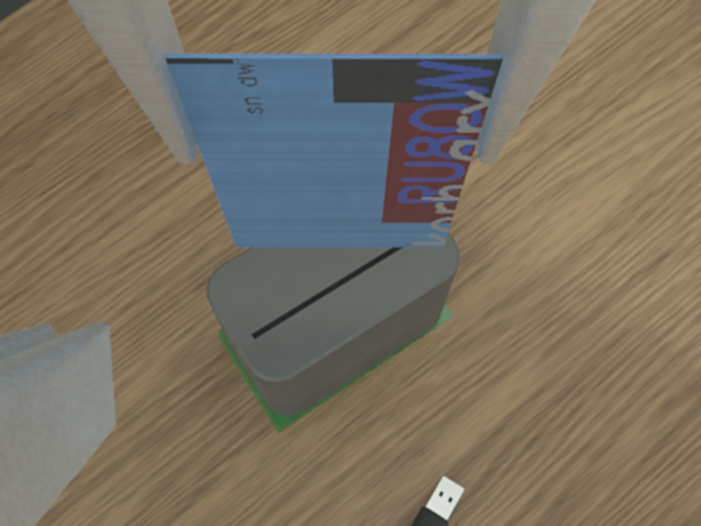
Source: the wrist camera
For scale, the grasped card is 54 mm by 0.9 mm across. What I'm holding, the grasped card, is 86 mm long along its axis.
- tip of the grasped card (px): (339, 245)
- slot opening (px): (330, 288)
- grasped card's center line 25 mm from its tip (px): (338, 207)
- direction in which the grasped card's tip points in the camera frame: [0.00, 0.33, 0.94]
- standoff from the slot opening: 36.8 mm
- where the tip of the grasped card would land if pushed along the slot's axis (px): (341, 292)
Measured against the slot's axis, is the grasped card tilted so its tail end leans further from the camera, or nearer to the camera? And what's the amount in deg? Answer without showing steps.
nearer, 2°
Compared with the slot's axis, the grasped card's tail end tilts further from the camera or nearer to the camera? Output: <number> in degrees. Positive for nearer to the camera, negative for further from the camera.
2
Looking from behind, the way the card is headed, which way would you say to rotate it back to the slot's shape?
Counterclockwise.
